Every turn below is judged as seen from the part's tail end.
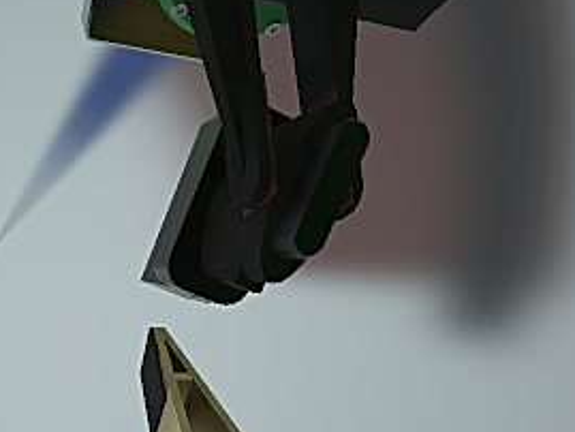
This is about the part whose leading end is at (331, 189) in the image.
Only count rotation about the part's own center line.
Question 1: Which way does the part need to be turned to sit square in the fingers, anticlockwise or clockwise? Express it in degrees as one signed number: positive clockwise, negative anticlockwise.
+15
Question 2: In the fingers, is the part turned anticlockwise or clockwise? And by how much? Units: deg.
15° anticlockwise
